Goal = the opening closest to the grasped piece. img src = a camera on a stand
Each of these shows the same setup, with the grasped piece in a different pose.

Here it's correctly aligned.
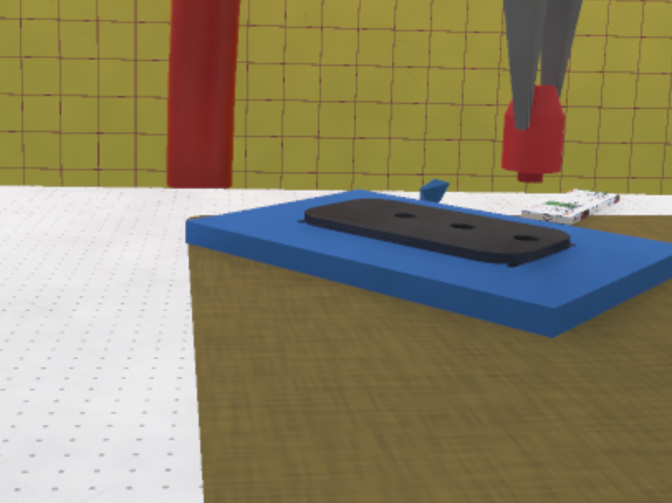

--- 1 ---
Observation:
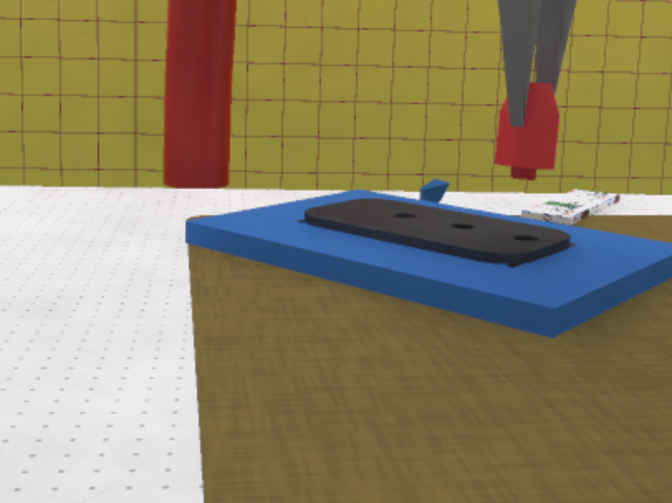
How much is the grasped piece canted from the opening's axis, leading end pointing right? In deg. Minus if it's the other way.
-2
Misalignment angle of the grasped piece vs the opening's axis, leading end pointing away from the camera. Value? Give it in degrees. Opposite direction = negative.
-5
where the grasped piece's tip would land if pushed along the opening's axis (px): [518, 238]
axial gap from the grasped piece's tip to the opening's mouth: 29 mm

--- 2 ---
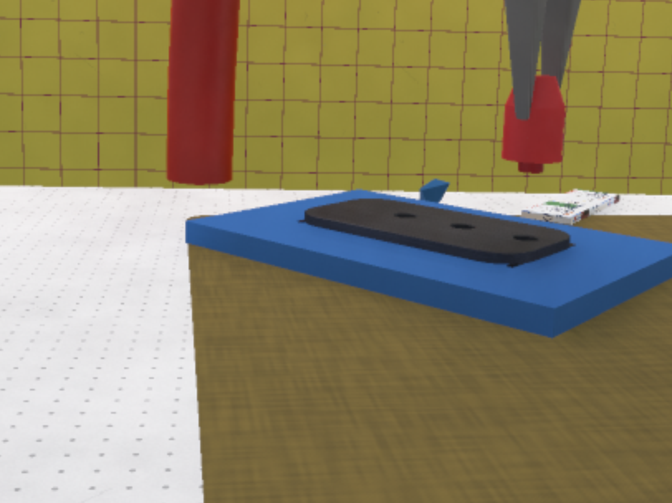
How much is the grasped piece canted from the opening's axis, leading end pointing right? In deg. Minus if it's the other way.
0
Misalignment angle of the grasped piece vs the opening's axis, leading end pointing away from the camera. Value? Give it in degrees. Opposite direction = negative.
0
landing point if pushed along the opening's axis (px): [525, 237]
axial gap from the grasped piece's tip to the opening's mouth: 33 mm
